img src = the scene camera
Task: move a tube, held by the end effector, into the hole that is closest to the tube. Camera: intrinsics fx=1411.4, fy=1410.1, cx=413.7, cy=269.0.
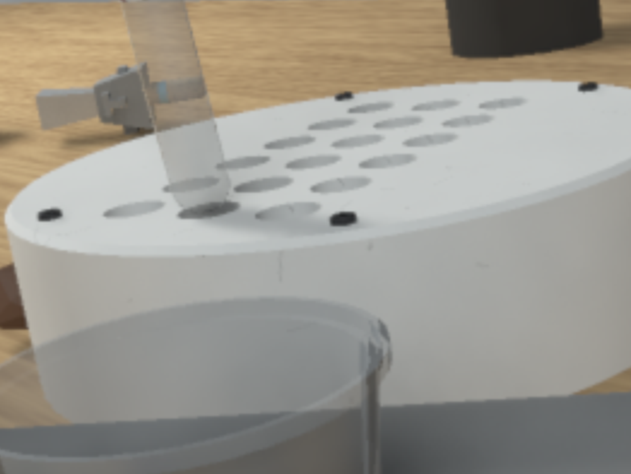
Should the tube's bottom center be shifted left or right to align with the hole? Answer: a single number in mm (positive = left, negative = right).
0

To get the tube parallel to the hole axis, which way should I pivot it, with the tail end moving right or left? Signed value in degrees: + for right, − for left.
4.4

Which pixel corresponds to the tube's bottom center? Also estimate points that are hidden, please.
(207, 211)

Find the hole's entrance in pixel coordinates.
(208, 210)

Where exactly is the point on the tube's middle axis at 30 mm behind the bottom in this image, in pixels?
(166, 57)

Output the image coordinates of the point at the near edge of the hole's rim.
(210, 217)

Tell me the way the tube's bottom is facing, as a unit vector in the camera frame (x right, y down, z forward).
[0.21, 0.93, 0.29]

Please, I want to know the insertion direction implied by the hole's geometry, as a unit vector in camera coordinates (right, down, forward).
[0.13, 0.95, 0.28]

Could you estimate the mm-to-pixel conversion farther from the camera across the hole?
1.2

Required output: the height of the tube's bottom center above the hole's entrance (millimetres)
0 mm

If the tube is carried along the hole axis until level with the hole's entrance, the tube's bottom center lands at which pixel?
(207, 212)

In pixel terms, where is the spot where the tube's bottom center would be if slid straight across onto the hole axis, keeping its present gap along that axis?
(208, 208)
